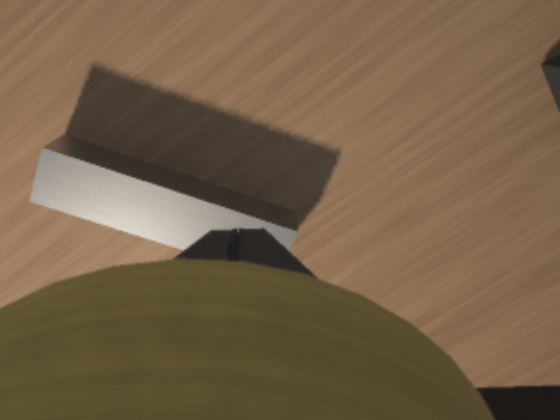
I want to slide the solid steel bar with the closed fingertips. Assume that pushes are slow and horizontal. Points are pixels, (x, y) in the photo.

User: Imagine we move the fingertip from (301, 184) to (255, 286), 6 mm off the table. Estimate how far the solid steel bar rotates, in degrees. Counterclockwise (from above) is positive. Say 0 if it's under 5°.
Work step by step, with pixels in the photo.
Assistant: In the photo, it goes mostly down.
The center of mass is at (170, 206). Projected to the push's height, it's at (172, 202).
The push's line passes right of the center of mass.
Pushing down, right of the center of mass, turns it clockwise.
Answer: -38
